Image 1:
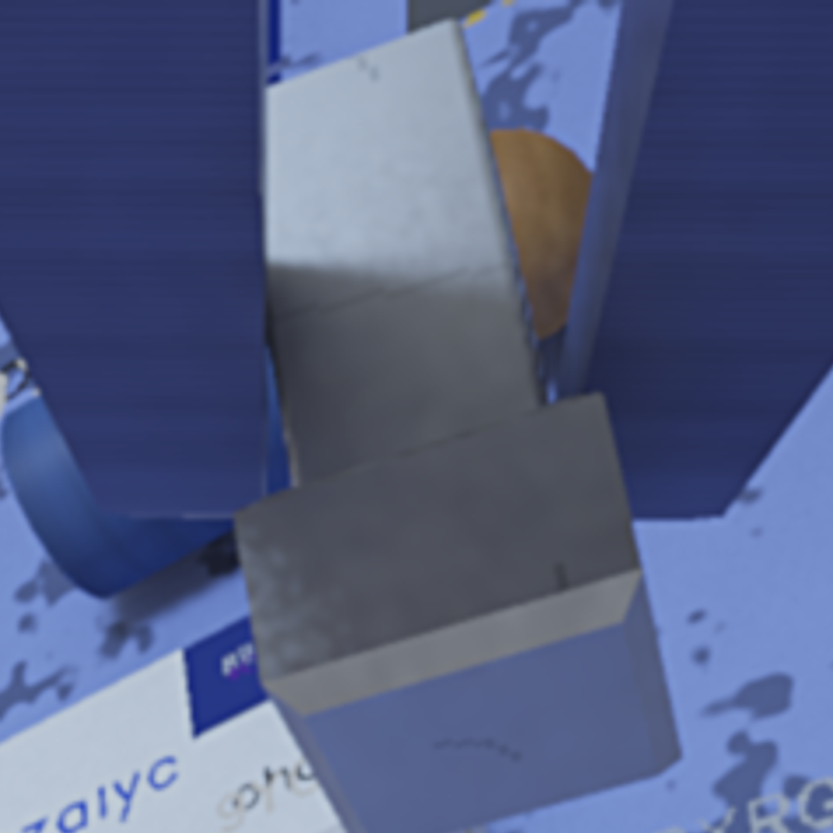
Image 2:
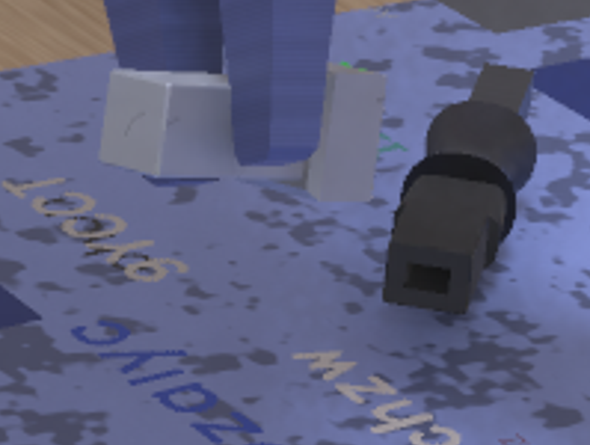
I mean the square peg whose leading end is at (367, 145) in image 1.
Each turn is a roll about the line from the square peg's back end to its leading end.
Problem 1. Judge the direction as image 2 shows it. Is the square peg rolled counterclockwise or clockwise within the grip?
Clockwise
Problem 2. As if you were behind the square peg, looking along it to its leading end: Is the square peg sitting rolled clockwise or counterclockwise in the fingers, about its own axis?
Counterclockwise
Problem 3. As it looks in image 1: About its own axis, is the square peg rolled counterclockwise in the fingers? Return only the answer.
Yes
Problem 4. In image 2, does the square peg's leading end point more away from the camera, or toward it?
Toward
